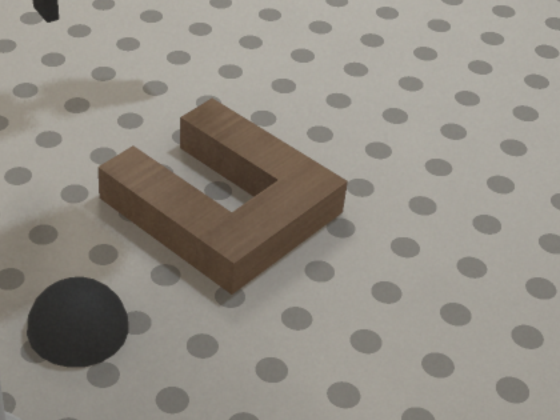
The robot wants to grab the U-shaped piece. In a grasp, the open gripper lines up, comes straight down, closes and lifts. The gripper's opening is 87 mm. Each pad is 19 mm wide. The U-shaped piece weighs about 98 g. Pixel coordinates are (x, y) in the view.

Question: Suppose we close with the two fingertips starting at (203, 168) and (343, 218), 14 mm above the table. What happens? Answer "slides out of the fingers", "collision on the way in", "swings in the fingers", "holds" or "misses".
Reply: holds
